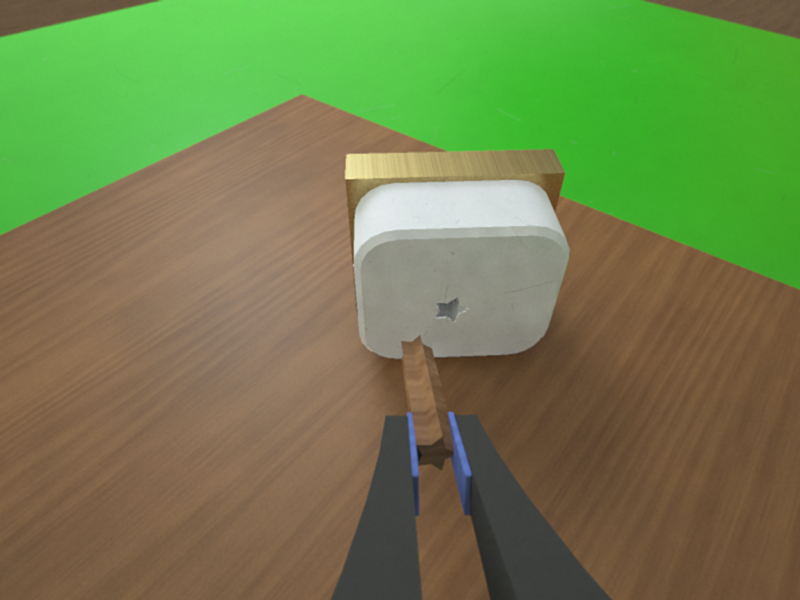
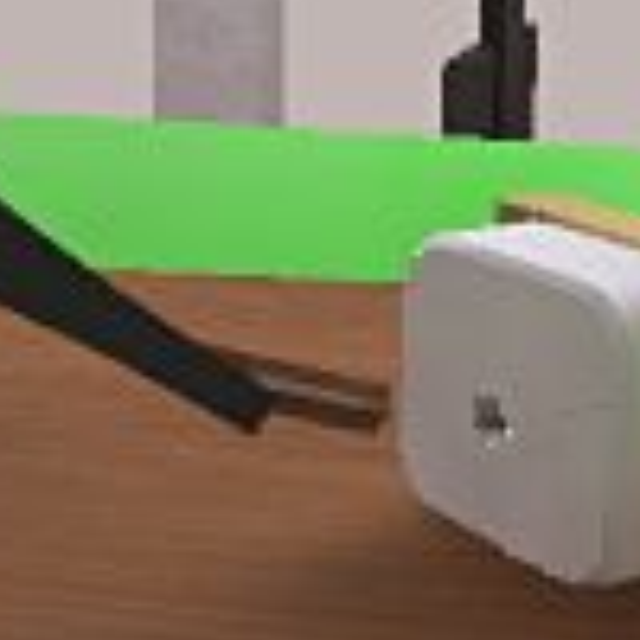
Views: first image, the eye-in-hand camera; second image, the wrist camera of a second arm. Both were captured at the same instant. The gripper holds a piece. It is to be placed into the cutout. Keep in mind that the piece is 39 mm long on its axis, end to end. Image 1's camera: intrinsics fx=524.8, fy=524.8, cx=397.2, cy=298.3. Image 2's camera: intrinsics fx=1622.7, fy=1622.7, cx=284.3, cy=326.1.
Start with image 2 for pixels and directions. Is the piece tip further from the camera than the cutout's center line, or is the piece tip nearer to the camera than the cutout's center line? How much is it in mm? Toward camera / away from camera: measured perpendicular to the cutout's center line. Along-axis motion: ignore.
Further, 9 mm
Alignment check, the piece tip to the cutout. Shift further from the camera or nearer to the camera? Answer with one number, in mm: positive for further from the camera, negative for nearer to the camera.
-9
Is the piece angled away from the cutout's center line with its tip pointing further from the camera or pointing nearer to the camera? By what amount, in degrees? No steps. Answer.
Further, 10°
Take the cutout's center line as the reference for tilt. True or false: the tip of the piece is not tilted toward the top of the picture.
True
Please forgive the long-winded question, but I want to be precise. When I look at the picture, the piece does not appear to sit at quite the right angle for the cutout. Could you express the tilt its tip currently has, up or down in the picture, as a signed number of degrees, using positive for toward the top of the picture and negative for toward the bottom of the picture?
-18°
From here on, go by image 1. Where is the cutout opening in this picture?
(450, 310)
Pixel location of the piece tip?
(415, 349)
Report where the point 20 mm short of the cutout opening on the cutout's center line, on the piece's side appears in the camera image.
(459, 368)
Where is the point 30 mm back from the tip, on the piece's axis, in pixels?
(429, 422)
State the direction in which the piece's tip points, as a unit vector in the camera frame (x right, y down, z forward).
[-0.07, -0.42, 0.91]
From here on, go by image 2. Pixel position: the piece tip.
(378, 408)
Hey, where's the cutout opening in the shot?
(488, 419)
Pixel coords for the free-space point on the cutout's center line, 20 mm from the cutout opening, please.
(388, 441)
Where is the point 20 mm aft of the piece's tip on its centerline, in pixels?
(282, 387)
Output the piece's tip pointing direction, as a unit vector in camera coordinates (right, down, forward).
[0.78, 0.20, 0.59]
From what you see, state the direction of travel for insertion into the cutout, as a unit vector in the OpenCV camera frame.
[0.85, -0.14, 0.51]
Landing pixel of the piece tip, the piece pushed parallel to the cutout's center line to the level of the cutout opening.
(448, 394)
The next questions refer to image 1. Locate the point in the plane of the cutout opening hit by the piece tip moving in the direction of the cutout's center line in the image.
(411, 308)
